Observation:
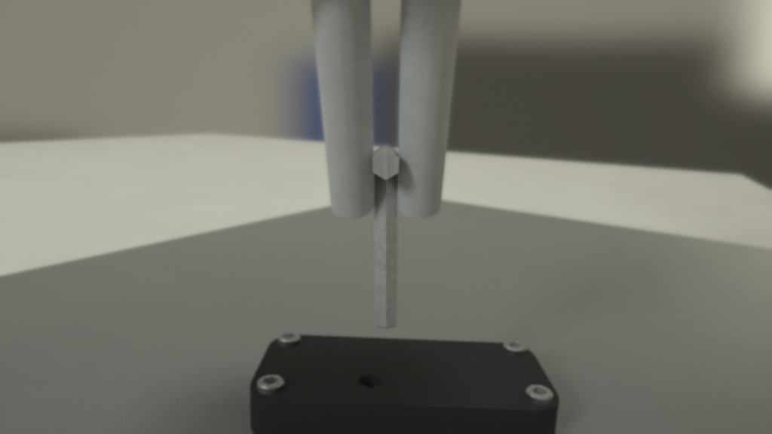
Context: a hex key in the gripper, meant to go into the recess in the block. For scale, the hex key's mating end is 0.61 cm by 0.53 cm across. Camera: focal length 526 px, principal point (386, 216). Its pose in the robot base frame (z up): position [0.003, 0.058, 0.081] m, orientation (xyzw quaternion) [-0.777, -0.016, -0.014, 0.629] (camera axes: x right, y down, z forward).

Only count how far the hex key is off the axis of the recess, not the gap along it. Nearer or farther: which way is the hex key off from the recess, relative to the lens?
Nearer
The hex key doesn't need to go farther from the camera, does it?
Yes, it does.
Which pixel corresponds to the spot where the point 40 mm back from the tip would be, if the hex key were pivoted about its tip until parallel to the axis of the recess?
(393, 160)
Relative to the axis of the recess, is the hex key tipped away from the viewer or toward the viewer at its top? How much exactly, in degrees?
0 degrees
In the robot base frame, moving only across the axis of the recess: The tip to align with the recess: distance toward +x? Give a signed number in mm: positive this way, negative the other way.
-3.3
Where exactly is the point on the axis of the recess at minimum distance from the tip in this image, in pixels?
(372, 317)
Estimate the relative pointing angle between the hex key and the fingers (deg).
32 degrees
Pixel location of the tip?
(385, 324)
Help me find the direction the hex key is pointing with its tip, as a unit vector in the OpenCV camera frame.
[0.00, 0.98, 0.21]
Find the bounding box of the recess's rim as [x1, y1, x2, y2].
[358, 374, 381, 387]
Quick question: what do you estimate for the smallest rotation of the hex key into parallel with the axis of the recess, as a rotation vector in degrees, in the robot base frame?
[0, 2, 0]
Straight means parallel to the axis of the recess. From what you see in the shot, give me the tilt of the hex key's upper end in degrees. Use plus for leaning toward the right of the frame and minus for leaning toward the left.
-2°
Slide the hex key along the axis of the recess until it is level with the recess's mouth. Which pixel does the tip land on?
(382, 389)
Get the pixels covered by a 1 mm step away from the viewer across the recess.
2.0
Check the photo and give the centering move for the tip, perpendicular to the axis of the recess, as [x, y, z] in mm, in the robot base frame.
[-3.3, 3.9, 0.0]
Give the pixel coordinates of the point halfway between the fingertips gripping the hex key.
(385, 205)
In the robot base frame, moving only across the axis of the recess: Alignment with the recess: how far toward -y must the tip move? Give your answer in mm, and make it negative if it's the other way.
-3.9
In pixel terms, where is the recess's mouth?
(370, 380)
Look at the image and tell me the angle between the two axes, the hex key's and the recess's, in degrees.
2 degrees
